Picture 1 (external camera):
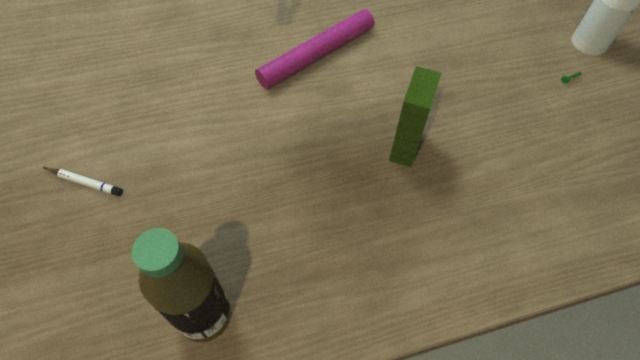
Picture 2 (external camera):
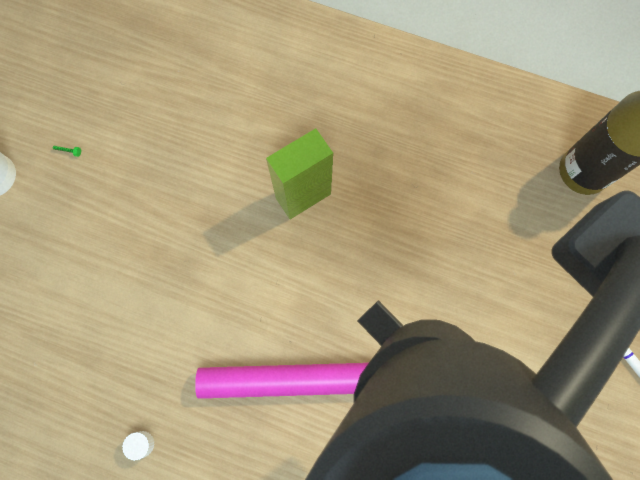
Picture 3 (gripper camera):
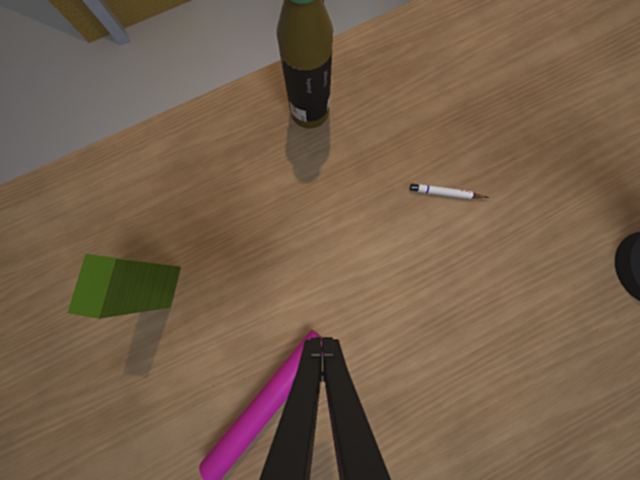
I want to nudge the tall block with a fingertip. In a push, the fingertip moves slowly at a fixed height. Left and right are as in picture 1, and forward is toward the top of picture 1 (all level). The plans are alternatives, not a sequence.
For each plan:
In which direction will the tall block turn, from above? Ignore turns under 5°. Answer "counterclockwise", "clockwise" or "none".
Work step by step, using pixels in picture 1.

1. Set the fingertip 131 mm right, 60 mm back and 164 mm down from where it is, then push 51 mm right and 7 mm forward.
Center of mass: [413, 119]
Path: [368, 137] to [412, 133]
Looking along the push, its line passes 12 mm left of the center of mass.
Pushing on the left turns it clockwise.
Answer: clockwise

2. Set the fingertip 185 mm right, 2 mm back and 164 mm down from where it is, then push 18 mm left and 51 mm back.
Center of mass: [413, 119]
Path: [411, 98] to [399, 133]
Looking along the push, its line passes 11 mm right of the center of mass.
Pushing on the right turns it counterclockwise.
Answer: counterclockwise

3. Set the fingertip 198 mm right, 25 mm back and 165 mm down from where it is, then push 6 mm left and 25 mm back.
Center of mass: [413, 119]
Path: [423, 115] to [420, 132]
Looking along the push, its line passes 13 mm left of the center of mass.
Pushing on the left turns it clockwise.
Answer: clockwise
